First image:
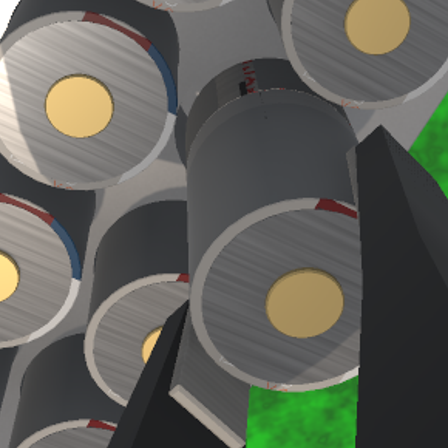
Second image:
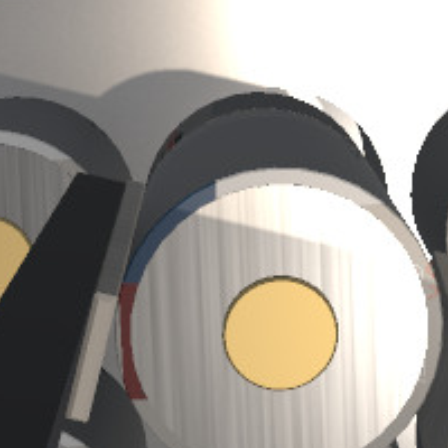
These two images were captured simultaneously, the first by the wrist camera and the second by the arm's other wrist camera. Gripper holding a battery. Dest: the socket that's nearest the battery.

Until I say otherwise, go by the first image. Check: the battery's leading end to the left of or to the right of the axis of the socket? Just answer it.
Right

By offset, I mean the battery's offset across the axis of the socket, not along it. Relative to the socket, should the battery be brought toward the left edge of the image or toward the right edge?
It should be brought toward the left edge.

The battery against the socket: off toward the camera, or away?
toward the camera

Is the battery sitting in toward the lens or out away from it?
in
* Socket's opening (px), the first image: (255, 131)
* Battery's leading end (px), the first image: (266, 133)
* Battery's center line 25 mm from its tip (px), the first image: (279, 188)
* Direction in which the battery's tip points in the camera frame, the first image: [-0.13, -0.37, 0.92]
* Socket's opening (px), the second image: (274, 201)
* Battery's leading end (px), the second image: (259, 205)
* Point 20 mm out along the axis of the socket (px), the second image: (281, 231)
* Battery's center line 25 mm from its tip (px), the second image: (265, 246)
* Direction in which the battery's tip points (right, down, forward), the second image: [-0.06, -0.11, 0.99]
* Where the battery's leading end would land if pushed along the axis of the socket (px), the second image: (257, 197)
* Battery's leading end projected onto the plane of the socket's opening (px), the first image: (264, 123)

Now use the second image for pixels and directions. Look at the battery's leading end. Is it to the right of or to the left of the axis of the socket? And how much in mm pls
2 mm left

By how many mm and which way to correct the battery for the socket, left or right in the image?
2 mm right
